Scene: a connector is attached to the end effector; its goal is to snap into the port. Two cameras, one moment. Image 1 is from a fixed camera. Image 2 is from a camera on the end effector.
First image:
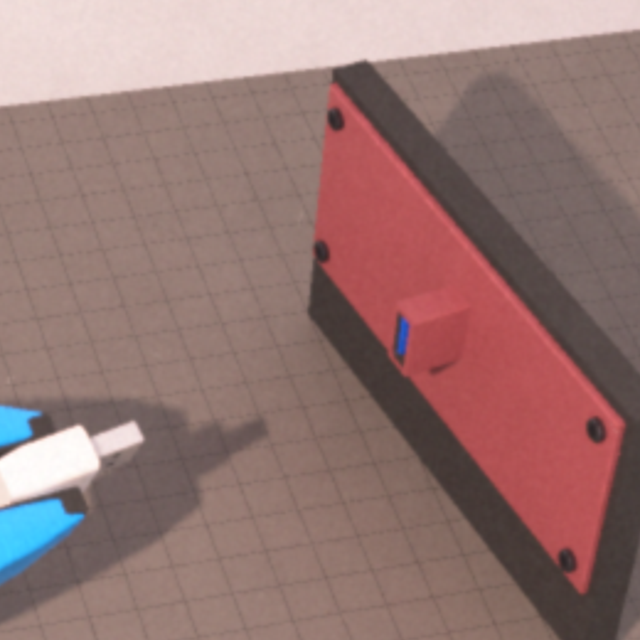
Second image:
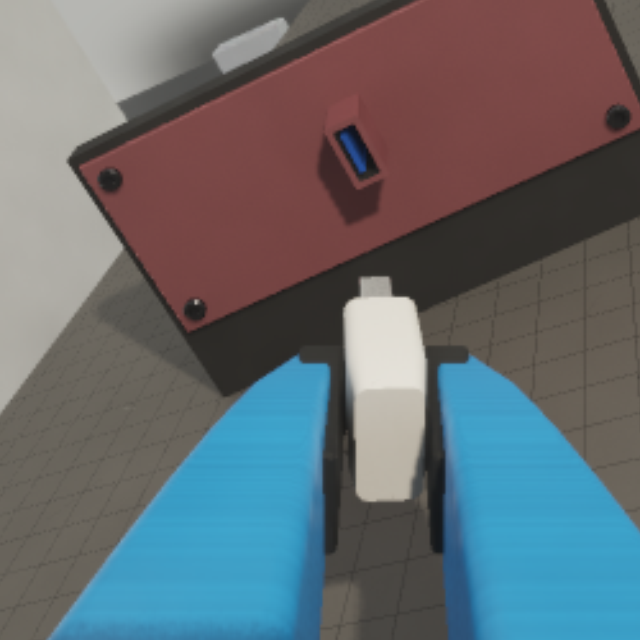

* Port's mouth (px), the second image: (356, 153)
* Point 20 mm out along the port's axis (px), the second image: (354, 192)
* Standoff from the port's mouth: 66.4 mm
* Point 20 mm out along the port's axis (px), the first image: (319, 364)

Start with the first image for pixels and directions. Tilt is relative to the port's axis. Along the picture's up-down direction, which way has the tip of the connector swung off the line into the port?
Upward

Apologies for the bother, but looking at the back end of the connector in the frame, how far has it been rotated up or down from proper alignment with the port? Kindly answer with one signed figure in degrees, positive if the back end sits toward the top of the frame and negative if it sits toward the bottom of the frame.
-3°
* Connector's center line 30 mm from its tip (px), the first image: (3, 489)

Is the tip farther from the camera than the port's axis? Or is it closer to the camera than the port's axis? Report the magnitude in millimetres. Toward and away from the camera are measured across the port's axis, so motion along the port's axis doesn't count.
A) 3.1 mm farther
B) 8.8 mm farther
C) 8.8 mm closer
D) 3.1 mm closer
D

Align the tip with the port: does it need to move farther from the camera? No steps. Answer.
Yes
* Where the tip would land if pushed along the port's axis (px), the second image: (377, 144)
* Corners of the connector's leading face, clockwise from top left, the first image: (135, 420), (144, 439), (130, 461), (120, 442)

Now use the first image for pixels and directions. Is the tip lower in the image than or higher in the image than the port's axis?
Lower

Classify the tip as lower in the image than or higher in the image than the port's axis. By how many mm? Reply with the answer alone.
Lower, 3.7 mm
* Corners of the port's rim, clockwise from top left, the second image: (332, 133), (353, 123), (381, 172), (359, 182)
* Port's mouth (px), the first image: (400, 339)
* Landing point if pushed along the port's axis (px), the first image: (411, 354)
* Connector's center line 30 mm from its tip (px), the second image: (388, 436)
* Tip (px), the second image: (374, 312)
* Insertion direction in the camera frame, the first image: [0.88, -0.31, 0.35]
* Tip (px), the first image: (132, 441)
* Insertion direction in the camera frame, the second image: [0.00, -0.34, 0.94]

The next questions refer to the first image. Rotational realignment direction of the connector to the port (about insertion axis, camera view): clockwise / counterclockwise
counterclockwise

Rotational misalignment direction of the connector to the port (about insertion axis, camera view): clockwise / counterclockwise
clockwise
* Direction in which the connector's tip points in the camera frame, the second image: [-0.07, -0.31, 0.95]
